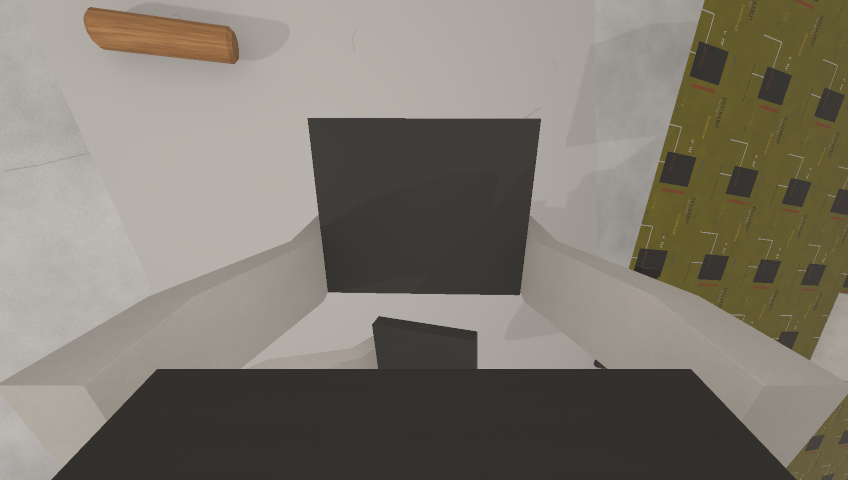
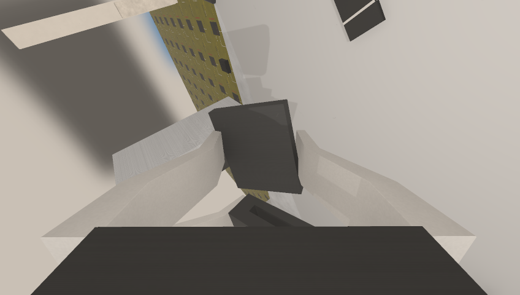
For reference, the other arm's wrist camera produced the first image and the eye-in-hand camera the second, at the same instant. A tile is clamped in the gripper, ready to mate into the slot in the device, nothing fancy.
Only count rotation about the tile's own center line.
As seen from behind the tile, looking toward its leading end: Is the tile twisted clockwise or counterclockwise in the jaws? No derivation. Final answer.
Clockwise

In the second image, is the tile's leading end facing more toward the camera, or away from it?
Away

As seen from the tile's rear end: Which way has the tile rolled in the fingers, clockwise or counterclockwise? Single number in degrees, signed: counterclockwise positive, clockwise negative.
-23
